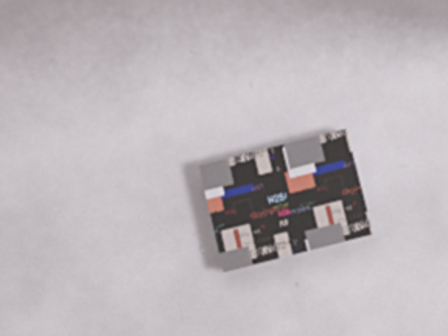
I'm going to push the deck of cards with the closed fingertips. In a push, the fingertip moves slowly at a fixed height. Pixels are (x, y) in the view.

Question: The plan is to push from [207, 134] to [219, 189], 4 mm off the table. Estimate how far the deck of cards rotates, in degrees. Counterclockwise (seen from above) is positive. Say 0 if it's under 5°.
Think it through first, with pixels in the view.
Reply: In the view, it goes mostly down.
The center of mass is at [286, 200].
The push's line passes left of the center of mass.
Pushing down, left of the center of mass, turns it counterclockwise.
Answer: 15
